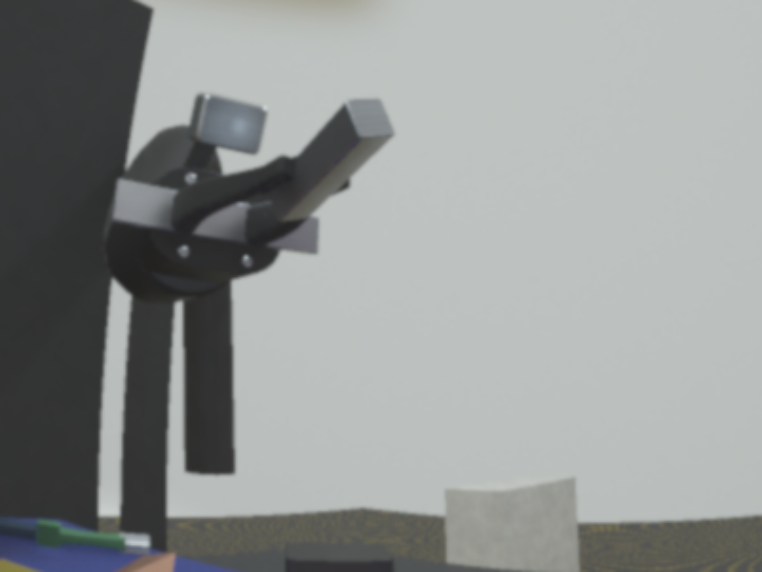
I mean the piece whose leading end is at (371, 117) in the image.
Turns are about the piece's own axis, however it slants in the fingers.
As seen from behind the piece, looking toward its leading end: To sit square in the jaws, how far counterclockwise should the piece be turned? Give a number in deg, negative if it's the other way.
17

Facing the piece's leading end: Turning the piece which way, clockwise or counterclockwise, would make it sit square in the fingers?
clockwise

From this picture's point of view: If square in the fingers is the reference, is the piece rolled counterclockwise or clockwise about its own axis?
counterclockwise

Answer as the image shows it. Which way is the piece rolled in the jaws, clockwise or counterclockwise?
counterclockwise

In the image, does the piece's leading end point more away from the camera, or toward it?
toward
